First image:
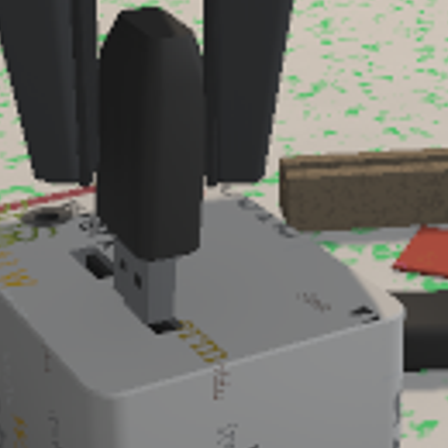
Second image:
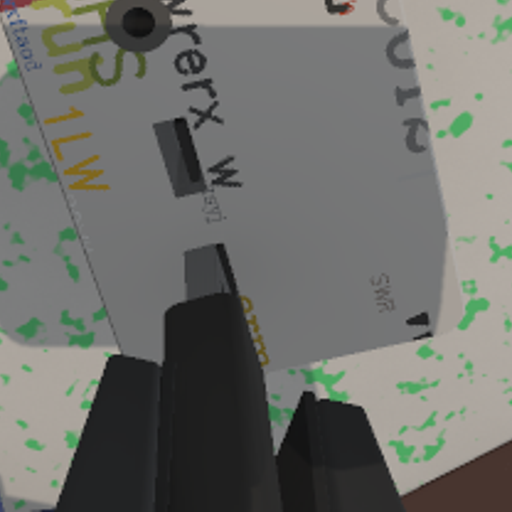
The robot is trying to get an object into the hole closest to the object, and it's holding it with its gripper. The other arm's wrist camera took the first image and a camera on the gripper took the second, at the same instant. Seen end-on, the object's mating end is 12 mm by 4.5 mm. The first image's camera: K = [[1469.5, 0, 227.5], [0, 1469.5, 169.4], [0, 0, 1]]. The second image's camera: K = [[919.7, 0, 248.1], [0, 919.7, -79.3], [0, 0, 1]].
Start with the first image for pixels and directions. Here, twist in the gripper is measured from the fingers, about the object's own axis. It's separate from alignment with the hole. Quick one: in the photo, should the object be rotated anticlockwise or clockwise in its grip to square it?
It should be rotated clockwise in its grip.
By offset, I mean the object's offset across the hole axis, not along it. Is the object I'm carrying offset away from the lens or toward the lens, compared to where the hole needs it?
It's offset away from the lens.
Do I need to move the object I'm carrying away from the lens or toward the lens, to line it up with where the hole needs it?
I need to move it toward the lens.
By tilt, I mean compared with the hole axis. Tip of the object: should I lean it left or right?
Right.
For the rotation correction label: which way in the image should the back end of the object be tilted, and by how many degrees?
Left, 5°
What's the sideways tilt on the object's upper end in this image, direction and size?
Right, 5°
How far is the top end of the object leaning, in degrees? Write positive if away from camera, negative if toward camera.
-4°
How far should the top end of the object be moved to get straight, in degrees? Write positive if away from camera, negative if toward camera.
+4°
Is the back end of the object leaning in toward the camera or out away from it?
toward
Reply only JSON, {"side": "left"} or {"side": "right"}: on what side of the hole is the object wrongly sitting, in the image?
{"side": "left"}
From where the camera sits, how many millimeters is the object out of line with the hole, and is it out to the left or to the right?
1.5 mm, to the left
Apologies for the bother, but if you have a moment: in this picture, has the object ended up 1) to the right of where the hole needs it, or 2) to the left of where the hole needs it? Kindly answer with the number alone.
2
